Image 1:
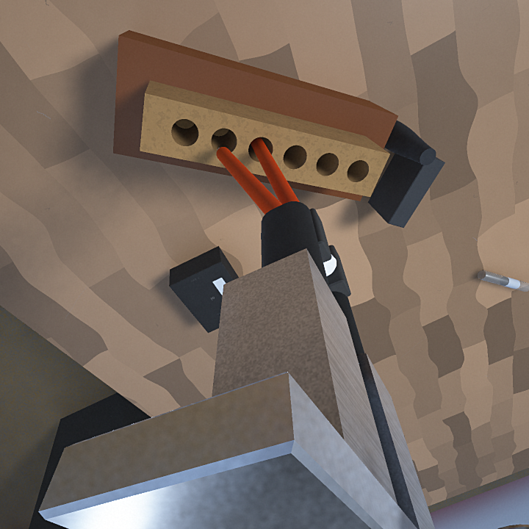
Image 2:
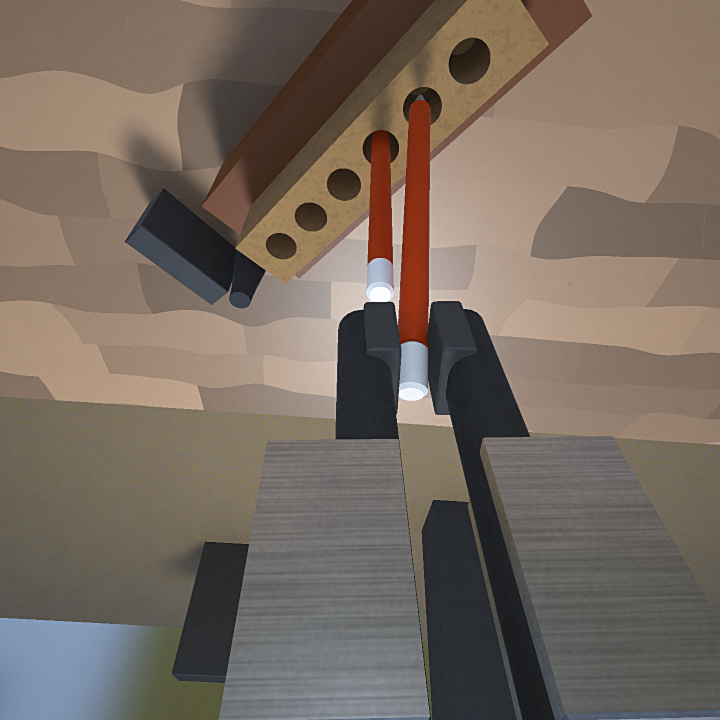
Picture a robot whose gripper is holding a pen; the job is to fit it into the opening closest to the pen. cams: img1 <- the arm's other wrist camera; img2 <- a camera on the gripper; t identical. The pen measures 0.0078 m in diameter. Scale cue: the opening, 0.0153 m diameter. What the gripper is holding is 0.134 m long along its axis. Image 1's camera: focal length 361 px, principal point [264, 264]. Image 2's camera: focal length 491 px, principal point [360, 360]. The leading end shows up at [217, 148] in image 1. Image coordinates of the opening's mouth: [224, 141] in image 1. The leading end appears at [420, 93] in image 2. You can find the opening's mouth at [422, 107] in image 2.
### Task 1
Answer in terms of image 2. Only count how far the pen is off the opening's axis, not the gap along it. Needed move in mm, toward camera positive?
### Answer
-5 mm

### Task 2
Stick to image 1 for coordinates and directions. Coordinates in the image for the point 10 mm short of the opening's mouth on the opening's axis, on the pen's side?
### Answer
[225, 147]

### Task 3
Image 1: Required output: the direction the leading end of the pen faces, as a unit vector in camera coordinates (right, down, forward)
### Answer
[-0.35, -0.52, 0.78]

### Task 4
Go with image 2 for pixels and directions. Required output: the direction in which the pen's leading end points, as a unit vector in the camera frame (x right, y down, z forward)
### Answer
[0.08, -0.83, 0.56]

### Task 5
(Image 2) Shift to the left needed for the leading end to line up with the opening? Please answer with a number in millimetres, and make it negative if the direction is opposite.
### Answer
0

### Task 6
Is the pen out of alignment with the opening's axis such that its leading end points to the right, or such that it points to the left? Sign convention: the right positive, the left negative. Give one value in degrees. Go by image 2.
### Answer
5

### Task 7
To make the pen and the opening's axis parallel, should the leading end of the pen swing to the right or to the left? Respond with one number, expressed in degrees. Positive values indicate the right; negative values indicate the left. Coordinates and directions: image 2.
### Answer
-5

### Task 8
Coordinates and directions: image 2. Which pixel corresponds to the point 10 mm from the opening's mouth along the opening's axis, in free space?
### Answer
[423, 117]

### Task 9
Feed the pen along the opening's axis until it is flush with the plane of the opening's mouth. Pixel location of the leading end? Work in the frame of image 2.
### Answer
[420, 93]

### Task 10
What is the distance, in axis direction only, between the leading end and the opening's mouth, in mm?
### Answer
0

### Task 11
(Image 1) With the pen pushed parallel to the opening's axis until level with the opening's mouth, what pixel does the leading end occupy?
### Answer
[217, 148]

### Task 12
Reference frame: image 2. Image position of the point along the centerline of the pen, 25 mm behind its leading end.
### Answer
[419, 130]

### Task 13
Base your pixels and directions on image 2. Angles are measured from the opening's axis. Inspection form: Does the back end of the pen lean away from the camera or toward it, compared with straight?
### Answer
The back end leans 8° away from the camera.

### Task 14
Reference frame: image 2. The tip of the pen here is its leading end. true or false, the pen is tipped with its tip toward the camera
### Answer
true
